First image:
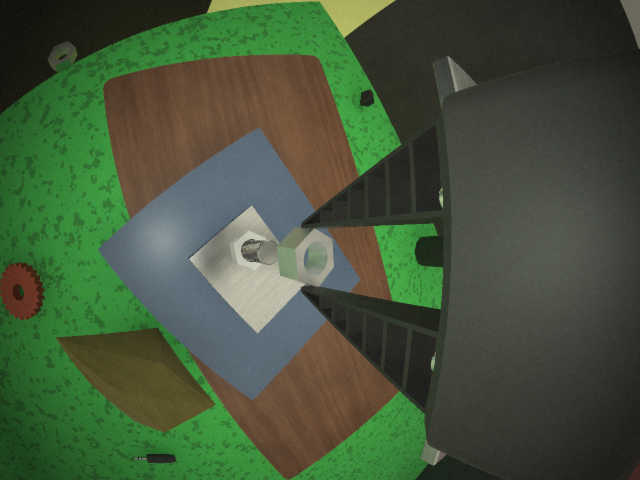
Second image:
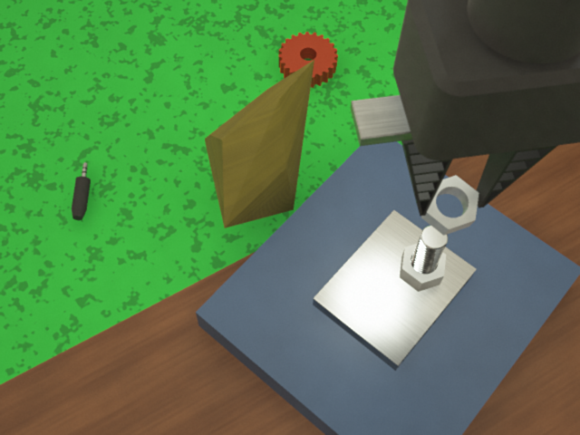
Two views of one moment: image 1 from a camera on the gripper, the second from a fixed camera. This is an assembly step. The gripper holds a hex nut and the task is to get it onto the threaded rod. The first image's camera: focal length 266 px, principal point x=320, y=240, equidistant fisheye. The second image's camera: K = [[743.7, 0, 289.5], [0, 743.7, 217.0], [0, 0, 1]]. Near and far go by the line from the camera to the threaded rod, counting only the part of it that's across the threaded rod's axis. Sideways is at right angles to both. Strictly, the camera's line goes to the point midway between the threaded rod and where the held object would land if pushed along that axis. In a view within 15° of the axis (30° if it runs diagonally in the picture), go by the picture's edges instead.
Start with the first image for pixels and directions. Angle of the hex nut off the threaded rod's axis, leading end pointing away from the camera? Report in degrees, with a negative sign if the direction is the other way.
-14
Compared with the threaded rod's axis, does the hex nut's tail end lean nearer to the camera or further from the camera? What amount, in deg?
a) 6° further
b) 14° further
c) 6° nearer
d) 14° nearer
b
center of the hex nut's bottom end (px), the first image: x=297, y=255
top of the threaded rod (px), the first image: x=269, y=252
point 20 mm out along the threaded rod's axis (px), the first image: x=283, y=254
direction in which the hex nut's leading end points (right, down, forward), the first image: [-0.74, -0.07, 0.67]
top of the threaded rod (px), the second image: x=434, y=236
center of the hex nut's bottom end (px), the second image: x=447, y=209
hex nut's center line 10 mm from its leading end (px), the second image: x=450, y=204
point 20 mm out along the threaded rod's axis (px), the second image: x=441, y=219
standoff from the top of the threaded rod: 34 mm
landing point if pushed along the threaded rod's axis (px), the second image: x=435, y=238
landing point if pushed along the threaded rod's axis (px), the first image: x=270, y=252
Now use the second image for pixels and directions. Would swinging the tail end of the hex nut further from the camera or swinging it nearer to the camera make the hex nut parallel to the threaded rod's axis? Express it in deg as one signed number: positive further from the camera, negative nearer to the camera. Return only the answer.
14
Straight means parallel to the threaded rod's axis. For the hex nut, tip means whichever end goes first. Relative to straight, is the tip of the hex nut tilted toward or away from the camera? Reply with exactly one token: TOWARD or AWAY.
AWAY
